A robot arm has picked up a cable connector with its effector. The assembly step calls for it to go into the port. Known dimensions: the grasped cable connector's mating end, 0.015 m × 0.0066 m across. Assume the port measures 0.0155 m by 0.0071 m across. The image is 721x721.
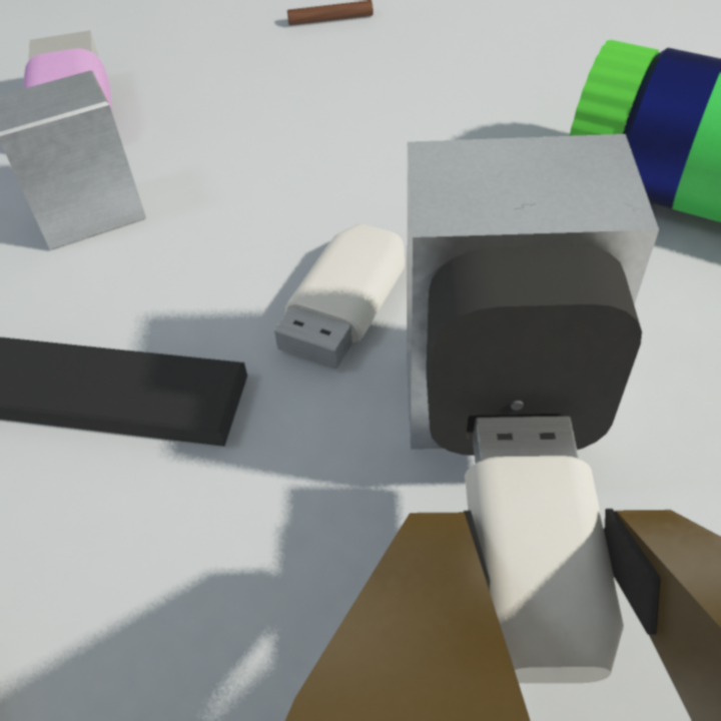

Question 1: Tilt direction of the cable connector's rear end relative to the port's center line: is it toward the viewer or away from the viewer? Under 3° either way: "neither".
neither
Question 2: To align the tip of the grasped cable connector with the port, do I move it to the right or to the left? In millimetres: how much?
left, 1.2 mm
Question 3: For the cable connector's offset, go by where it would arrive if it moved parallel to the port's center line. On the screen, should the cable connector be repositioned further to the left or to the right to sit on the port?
It should be repositioned further to the left.
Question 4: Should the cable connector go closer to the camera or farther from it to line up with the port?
Farther
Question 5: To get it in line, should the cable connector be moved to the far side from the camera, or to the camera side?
To the far side from the camera, 4.6 mm.
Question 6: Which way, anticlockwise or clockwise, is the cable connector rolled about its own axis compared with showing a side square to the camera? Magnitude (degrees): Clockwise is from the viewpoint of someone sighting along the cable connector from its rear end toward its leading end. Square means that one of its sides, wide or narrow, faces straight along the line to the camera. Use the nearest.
clockwise, 12°
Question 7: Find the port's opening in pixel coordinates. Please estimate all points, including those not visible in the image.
[512, 426]
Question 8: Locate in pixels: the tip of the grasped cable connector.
[520, 427]
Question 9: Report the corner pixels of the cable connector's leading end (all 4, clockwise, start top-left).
[475, 416], [570, 415], [563, 438], [472, 439]
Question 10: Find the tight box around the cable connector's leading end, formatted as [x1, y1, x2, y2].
[472, 415, 570, 439]
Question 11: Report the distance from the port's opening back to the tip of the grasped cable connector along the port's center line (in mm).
3.5 mm
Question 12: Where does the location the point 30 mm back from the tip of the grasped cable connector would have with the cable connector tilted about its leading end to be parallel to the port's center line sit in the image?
[547, 608]
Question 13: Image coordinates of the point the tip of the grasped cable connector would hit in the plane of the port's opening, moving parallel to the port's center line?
[517, 410]
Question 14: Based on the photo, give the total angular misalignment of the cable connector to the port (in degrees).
0°
